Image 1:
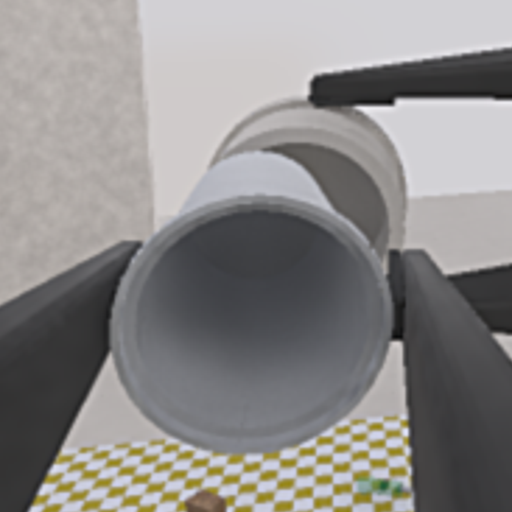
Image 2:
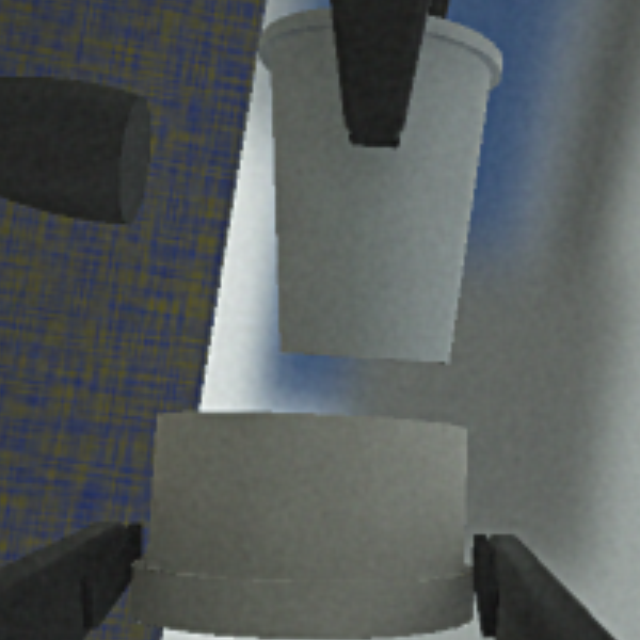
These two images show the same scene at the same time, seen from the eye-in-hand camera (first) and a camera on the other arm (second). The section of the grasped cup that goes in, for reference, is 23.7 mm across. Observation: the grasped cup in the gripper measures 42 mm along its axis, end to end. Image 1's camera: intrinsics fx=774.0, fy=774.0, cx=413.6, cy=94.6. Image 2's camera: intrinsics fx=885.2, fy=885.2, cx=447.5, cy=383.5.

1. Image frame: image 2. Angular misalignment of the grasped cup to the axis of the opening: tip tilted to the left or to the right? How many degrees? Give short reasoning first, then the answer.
Tip at (365, 357)
20 mm back along its center line: (373, 215)
If it were straight, that would be at (371, 219)
The difference has a component of 1.1 px to the right
At about 7.07 px/mm, that's 1.1 / 7.07 = 0.2 mm
Its rear end leans asin(0.2 / 20) = 1° that way, so its tip points to the left
So: Left, 1°
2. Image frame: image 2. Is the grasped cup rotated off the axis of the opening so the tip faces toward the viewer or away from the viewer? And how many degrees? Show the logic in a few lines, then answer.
Tip at (365, 357)
20 mm back along its center line: (373, 215)
If it were straight, that would be at (371, 219)
The difference has a component of 5.5 px toward the viewer
At about 2.07 px/mm, that's 5.5 / 2.07 = 2.7 mm
Its rear end leans asin(2.7 / 20) = 8° that way, so its tip points away from the viewer
So: Away, 8°
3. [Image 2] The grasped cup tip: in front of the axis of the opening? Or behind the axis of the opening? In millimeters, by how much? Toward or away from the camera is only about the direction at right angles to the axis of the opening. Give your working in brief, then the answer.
Image 2: tip at (365, 357), opening at (316, 424)
Image 1: tip at (256, 217), opening at (299, 230)
Let g be the gap along the axis, d the offset away from image 2's camera, and s the offset to the right in image 2
s ≈ 6.2 mm
In image 2 it looks 9.7 mm out along the axis: 1.0 g - 0.06 d = 9.7
In image 1 it looks -7.7 mm across the axis (right is positive): -0.97 d - 0.25 s = -7.7
Solving: g = 10.1 mm, d = 6.3 mm
So: Behind, 6.3 mm
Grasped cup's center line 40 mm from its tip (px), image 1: (256, 320)
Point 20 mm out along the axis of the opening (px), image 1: (289, 272)
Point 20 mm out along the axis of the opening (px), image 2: (323, 276)
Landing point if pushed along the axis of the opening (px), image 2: (361, 429)
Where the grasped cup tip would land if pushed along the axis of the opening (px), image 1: (264, 199)
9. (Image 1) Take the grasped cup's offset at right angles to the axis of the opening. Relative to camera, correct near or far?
Far
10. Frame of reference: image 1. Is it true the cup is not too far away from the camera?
Yes
